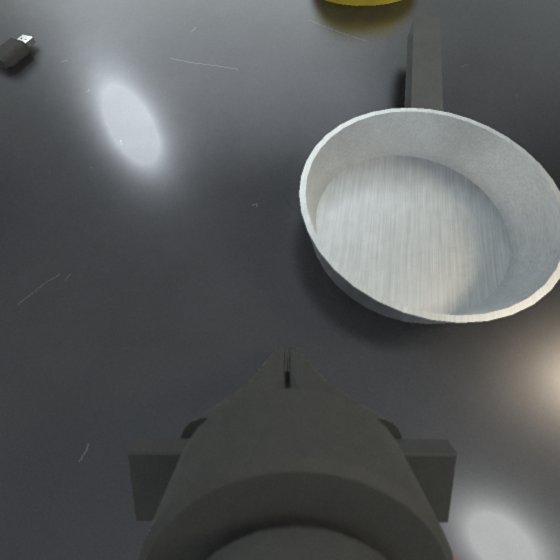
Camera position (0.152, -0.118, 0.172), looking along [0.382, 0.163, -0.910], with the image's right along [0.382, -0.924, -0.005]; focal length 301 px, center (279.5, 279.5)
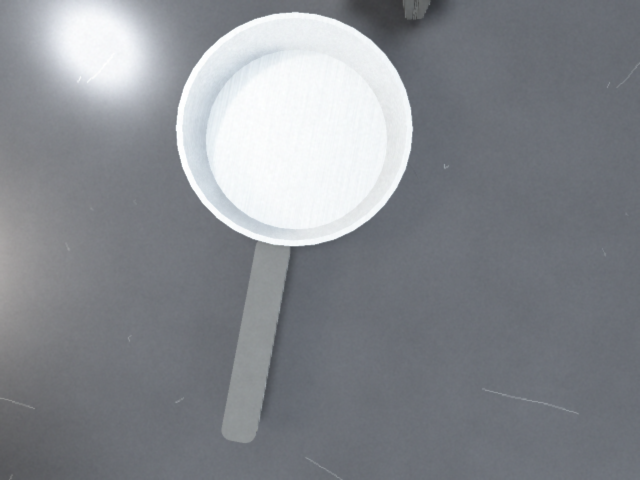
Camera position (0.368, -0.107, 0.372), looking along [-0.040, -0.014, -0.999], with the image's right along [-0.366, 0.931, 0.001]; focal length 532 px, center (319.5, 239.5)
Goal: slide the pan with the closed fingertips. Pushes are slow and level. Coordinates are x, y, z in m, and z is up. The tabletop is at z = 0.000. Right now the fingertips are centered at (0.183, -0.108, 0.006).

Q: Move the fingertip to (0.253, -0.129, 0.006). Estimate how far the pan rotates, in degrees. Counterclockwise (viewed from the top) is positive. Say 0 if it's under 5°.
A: 0

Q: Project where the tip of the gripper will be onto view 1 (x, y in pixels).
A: (359, 261)

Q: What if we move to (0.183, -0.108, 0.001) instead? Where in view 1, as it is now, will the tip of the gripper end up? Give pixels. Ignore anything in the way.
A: (286, 354)

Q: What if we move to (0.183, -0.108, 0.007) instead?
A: (286, 352)

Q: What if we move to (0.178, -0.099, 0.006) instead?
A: (266, 355)
